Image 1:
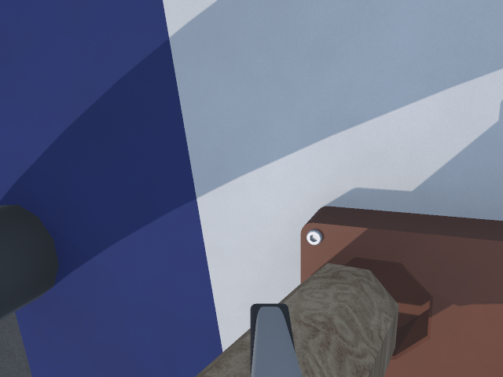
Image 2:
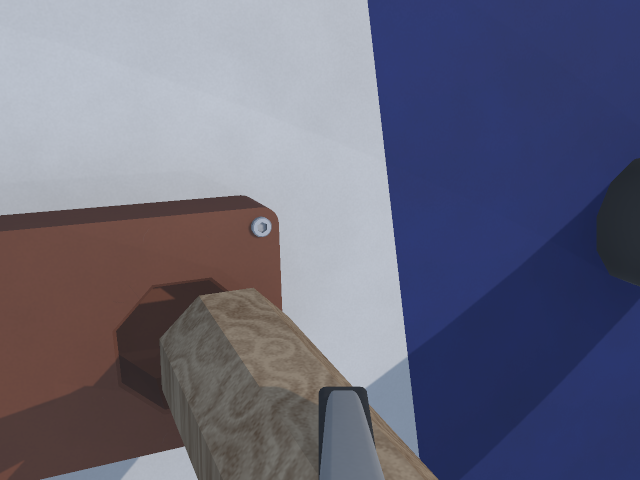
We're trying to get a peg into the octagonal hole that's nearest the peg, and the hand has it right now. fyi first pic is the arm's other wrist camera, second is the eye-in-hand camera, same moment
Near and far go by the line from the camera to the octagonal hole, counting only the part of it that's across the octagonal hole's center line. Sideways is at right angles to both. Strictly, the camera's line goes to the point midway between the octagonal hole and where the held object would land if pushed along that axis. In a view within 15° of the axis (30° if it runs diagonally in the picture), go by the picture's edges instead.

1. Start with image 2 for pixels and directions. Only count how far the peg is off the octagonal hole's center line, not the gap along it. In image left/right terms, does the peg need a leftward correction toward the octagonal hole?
Yes
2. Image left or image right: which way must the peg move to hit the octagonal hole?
Image left
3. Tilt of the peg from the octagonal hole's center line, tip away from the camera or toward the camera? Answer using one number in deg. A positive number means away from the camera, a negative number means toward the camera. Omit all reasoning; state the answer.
-7
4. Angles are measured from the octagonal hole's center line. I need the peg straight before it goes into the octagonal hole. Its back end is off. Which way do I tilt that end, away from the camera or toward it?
Toward the camera.
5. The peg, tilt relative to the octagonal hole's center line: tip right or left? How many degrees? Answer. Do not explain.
1° left
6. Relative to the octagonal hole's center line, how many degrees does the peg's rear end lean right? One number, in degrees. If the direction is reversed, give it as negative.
1
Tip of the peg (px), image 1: [344, 315]
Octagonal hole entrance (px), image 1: [375, 309]
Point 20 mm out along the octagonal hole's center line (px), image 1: [367, 336]
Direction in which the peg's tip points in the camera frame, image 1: [0.43, -0.12, 0.89]
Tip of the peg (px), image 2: [227, 351]
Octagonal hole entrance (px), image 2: [187, 346]
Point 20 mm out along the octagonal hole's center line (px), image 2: [200, 376]
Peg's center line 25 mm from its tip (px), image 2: [258, 399]
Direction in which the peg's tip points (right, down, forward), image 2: [-0.43, -0.31, 0.85]
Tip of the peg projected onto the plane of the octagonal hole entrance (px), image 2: [220, 341]
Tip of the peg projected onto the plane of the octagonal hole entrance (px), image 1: [349, 305]
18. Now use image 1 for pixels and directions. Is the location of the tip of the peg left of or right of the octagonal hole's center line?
Left
